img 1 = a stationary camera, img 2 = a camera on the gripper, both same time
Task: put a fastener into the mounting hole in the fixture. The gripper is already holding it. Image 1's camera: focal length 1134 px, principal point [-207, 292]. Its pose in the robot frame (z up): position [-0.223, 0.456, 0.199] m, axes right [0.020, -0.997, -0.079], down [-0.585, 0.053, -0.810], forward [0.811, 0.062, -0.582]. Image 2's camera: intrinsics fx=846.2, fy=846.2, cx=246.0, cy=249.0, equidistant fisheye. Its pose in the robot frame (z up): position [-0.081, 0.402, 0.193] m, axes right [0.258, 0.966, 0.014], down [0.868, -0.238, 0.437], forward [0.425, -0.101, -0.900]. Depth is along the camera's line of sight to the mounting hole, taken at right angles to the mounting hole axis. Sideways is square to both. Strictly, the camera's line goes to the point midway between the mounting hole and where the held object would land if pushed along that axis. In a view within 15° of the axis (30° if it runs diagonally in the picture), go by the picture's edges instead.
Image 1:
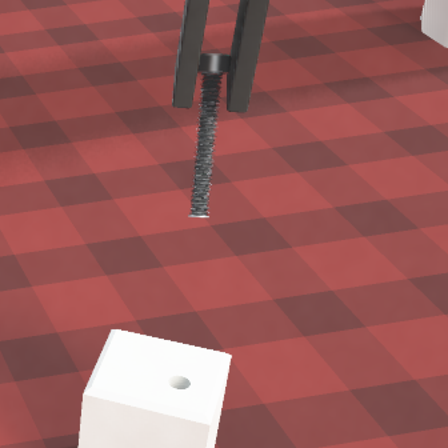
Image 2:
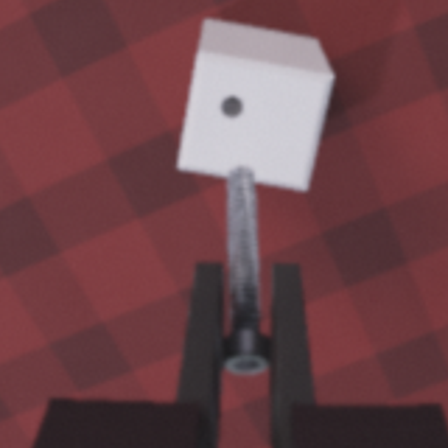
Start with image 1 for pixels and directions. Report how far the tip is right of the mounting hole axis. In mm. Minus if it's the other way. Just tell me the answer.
-1.2
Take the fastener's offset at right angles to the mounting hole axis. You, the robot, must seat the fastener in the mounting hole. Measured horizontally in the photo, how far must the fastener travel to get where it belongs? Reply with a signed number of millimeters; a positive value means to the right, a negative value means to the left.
+1.2 mm
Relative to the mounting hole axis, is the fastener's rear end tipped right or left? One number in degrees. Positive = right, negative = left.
-3
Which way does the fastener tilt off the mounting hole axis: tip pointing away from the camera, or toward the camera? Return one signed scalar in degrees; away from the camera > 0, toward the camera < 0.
-31
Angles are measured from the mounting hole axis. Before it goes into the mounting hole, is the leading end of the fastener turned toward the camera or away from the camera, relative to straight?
toward
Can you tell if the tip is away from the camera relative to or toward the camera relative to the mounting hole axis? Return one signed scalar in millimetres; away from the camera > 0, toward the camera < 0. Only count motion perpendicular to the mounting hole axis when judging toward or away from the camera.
-2.7
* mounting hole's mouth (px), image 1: [179, 382]
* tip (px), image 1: [198, 217]
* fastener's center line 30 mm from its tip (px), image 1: [213, 57]
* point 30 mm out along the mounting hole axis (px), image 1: [197, 266]
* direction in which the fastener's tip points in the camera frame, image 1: [-0.06, 0.99, 0.10]
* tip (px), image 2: [240, 173]
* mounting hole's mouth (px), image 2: [232, 107]
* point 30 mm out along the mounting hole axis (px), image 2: [231, 159]
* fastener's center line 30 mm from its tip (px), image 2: [246, 362]
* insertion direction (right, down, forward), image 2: [-0.01, -0.44, 0.90]
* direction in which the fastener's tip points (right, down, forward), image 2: [-0.03, -0.84, 0.55]
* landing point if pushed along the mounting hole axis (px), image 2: [239, 94]
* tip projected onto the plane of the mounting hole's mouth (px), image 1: [172, 389]
